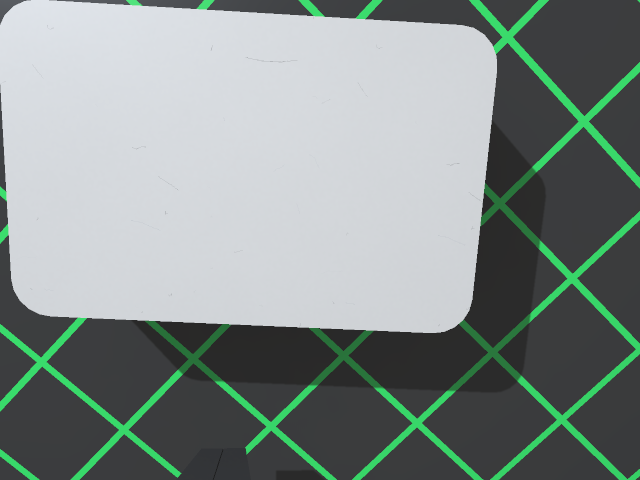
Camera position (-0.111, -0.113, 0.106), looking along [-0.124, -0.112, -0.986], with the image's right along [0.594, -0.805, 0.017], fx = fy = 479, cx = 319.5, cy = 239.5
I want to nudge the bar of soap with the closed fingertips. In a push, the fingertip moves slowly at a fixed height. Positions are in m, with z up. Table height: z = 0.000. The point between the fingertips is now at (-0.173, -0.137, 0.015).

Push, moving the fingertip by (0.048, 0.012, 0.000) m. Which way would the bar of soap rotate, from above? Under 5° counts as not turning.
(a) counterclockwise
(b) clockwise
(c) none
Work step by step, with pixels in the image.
The push goes from (225, 475) to (317, 258).
In the image, it goes mostly up.
The center of mass is at (255, 174).
The push's line passes right of the center of mass.
Pushing up, right of the center of mass, turns it counterclockwise.
Answer: a

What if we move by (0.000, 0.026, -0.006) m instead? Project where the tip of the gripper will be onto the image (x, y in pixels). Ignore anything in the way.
(129, 393)
